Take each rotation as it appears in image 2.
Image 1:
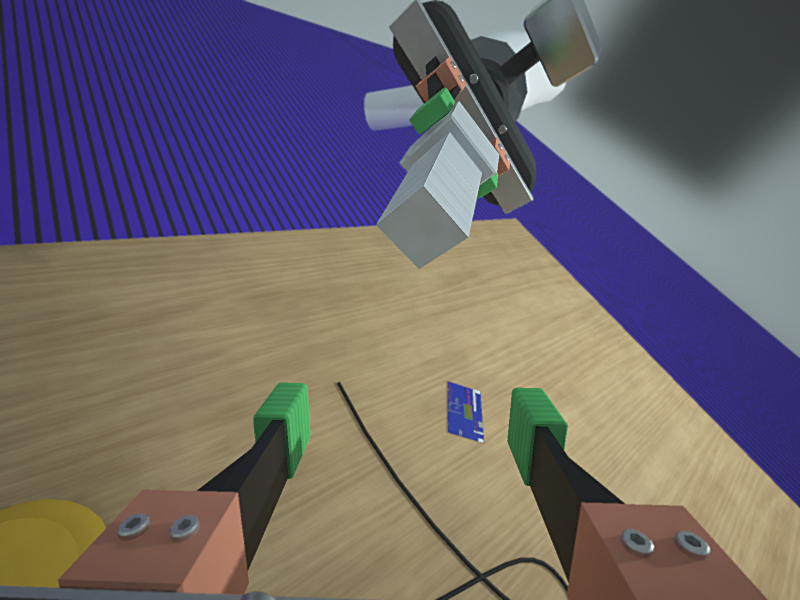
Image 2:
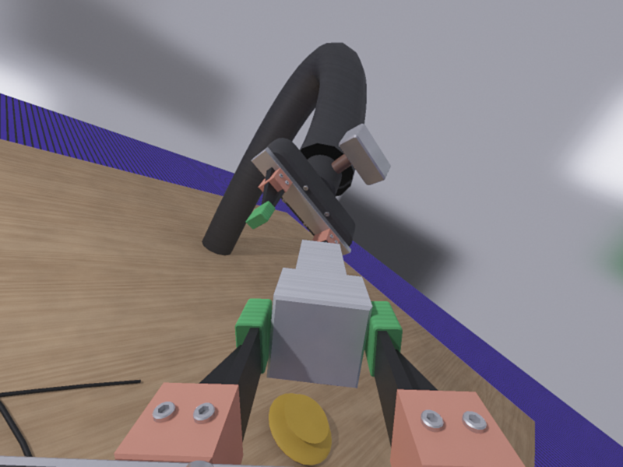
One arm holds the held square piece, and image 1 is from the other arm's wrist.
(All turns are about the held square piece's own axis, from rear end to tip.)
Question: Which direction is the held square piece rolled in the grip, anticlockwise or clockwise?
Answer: Clockwise
